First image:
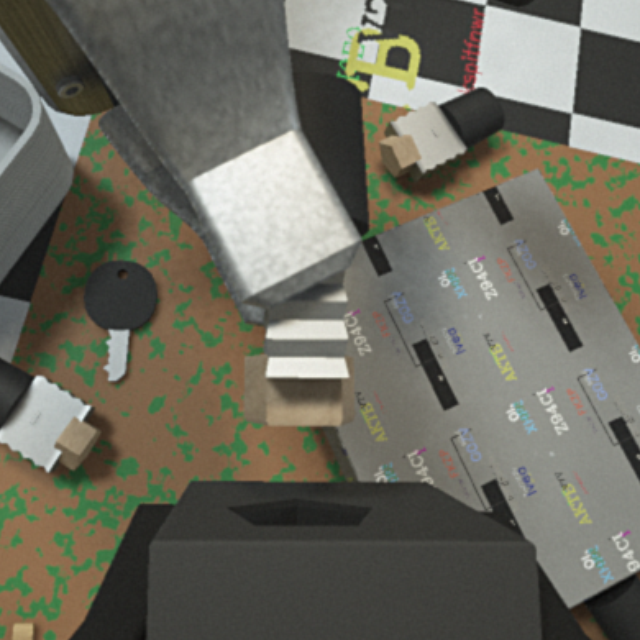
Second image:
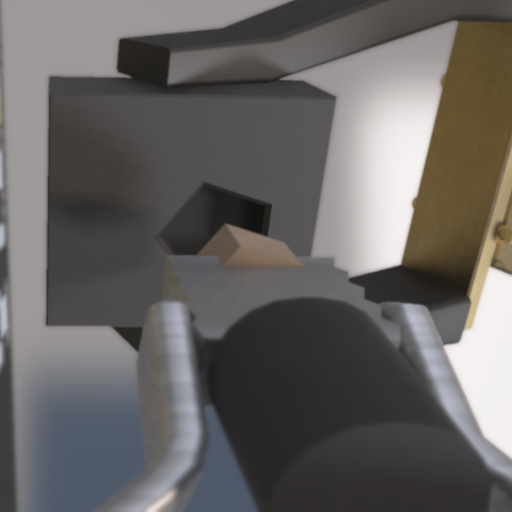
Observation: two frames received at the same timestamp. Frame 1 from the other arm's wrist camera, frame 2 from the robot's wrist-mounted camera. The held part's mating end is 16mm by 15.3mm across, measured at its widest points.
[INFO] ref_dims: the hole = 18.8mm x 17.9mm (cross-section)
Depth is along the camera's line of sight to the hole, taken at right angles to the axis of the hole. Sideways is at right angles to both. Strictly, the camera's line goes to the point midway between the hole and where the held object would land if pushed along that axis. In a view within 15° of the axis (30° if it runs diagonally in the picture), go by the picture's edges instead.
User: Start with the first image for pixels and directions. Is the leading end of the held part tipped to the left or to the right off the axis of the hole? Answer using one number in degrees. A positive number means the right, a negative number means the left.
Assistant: 0
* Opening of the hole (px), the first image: x=301, y=512
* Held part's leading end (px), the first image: x=300, y=422
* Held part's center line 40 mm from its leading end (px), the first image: x=299, y=150
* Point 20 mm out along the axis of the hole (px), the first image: x=300, y=364
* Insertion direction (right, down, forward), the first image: [0.00, 0.98, -0.17]
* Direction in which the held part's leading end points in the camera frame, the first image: [0.00, 0.98, -0.17]
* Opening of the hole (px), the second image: x=217, y=238
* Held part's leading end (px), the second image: x=235, y=268
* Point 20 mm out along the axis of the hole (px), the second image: x=250, y=293
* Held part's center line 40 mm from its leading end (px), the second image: x=341, y=447
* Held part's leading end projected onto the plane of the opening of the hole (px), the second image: x=217, y=238
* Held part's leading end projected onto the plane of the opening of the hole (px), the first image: x=301, y=512
